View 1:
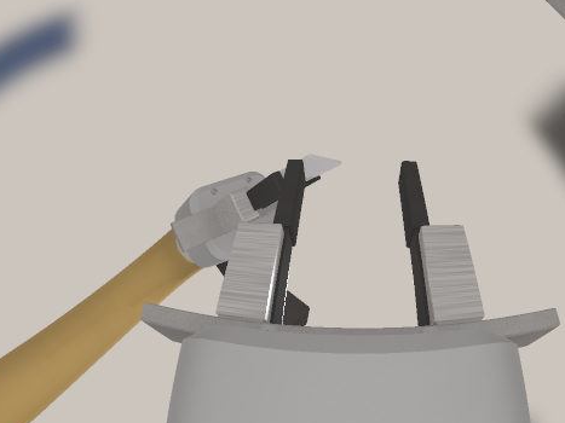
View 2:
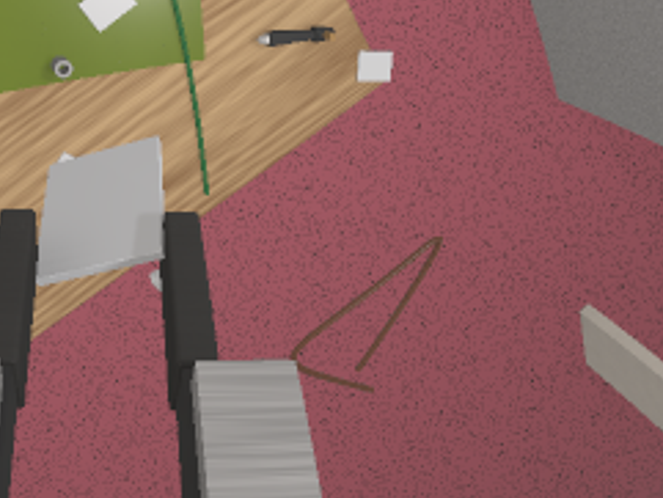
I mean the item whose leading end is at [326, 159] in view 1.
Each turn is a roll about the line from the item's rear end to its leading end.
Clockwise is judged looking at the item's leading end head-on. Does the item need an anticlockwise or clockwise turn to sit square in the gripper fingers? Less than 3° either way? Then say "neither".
anticlockwise
